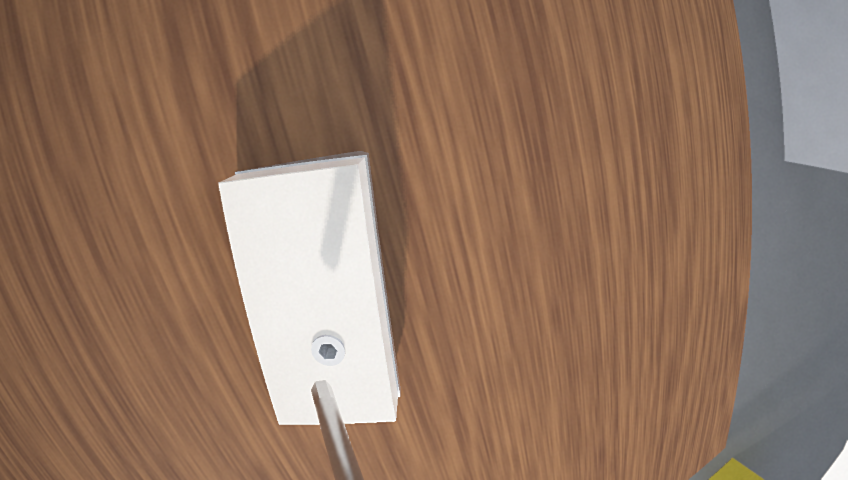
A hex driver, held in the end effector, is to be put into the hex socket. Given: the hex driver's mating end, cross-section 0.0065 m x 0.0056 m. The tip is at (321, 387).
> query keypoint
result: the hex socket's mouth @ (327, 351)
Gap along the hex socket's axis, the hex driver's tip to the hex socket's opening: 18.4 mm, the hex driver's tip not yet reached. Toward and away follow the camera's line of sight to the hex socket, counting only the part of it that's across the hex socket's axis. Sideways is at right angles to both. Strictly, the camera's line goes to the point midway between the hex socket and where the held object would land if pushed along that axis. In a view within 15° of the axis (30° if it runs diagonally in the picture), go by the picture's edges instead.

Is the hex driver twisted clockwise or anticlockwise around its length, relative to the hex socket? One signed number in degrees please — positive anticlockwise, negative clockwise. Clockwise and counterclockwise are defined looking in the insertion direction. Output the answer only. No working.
-5

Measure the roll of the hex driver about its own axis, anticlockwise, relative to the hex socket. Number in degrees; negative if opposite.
-5

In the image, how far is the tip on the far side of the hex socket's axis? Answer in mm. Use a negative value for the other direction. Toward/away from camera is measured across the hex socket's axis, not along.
1.7

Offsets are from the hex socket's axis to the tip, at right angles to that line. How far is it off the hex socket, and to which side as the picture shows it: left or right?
1.6 mm to the right

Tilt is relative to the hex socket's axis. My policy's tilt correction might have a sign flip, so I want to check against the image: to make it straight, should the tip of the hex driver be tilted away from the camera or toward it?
The tip should be tilted toward the camera.

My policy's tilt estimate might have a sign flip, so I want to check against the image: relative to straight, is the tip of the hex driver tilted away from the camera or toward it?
The tip is tilted away from the camera.

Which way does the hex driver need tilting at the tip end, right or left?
Right

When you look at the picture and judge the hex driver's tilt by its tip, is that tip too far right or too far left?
The tip is too far left.
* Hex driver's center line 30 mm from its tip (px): (339, 447)
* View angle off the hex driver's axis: 33°
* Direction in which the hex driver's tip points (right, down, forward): [-0.34, -0.24, 0.91]
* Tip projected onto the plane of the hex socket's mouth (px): (331, 357)
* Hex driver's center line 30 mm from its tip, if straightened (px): (300, 452)
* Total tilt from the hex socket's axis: 20°
